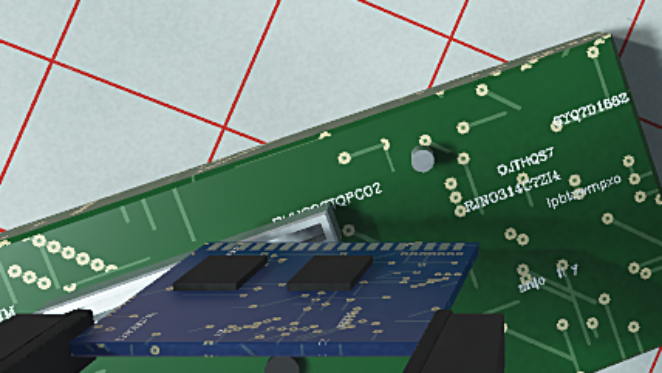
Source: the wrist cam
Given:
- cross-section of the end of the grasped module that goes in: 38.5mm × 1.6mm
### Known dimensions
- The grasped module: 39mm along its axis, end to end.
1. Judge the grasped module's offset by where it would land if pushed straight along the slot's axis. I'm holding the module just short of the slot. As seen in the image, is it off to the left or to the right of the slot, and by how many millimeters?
To the right, 21.9 mm
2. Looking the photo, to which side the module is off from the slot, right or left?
Right
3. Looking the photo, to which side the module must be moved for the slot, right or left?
Left
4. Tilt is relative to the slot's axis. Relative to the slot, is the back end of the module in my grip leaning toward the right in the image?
No
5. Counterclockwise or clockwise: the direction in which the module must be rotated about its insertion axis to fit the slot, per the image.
counterclockwise
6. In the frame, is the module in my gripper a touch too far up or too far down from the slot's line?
up
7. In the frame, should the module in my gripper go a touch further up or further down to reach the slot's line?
down
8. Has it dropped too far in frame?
No
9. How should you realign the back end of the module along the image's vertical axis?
Tilt it up
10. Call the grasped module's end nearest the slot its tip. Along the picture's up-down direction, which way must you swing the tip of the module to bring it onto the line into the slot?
Downward
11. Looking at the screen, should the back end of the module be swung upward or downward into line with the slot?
upward
